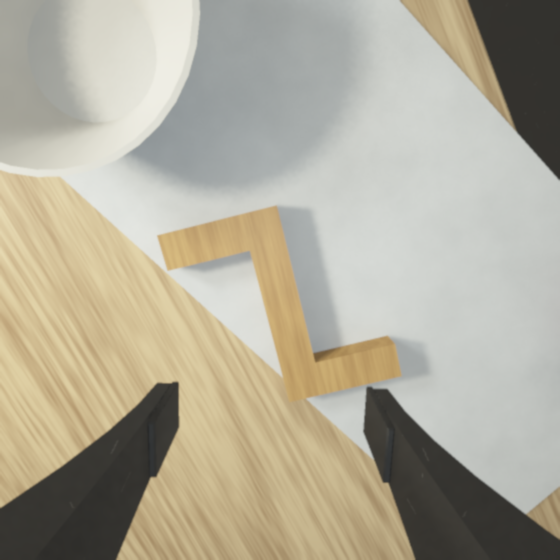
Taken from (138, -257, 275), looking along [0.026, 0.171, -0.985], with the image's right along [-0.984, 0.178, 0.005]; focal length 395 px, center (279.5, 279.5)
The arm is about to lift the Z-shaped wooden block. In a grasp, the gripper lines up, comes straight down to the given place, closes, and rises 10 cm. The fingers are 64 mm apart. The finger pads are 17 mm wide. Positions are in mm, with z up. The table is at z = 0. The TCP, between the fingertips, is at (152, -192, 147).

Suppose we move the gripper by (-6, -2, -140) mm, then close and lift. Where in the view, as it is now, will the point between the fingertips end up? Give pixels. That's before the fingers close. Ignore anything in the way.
(282, 303)

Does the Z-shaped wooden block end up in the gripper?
Yes.

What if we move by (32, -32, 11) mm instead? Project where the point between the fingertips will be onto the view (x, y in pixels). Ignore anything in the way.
(149, 347)

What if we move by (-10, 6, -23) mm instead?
(299, 388)

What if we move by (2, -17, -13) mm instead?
(258, 348)
